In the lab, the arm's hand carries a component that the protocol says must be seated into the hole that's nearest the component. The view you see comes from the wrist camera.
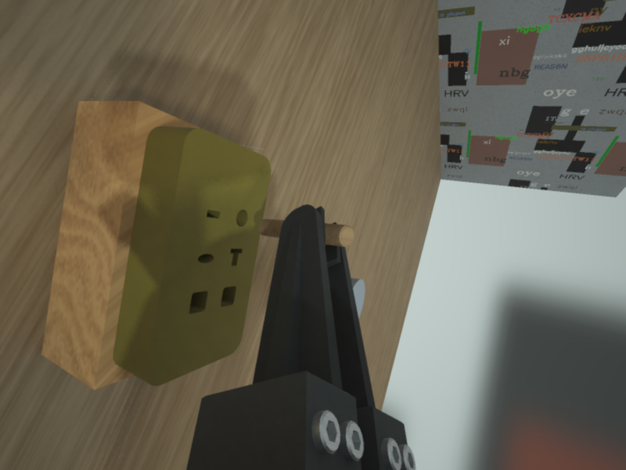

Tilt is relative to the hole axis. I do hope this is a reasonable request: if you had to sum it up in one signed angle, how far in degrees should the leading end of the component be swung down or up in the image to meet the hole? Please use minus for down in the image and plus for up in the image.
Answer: +4°

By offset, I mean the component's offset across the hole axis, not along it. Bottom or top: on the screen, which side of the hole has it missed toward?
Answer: bottom

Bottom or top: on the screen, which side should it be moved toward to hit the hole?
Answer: top

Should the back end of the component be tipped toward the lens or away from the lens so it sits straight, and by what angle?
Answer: Away from the lens, 19°

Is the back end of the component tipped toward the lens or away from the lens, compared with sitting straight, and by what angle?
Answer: Toward the lens, 19°
